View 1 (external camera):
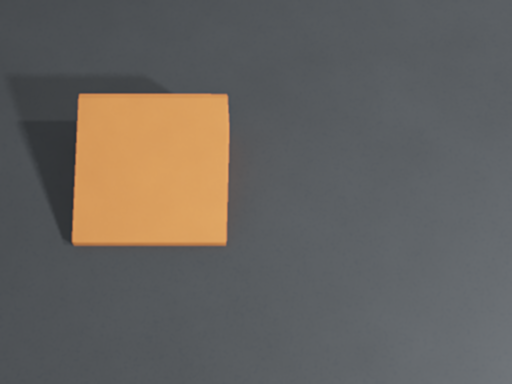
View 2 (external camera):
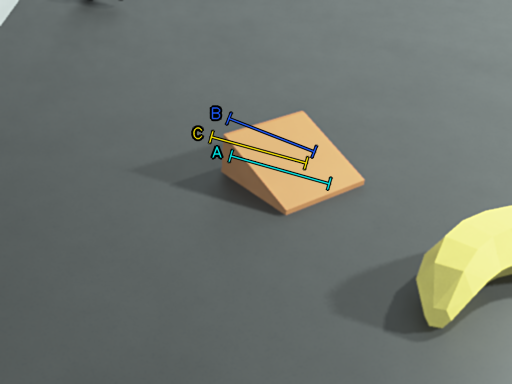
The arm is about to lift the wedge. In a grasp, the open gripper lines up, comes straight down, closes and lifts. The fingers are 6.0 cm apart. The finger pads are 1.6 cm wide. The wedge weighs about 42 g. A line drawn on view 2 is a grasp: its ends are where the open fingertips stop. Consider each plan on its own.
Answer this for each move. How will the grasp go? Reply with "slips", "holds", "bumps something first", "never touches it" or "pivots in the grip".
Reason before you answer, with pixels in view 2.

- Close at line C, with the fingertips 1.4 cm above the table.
Open fingertips: (211, 136) and (306, 163)
Way in: clear.
The fingers overlap it by 1.0 cm from their tips.
They meet a corner or a slope.
That's too steep for friction to hold.
Answer: slips

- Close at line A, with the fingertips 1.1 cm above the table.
Open fingertips: (230, 155) and (329, 183)
Way in: a finger hits the wedge at (236, 131).
Answer: bumps something first
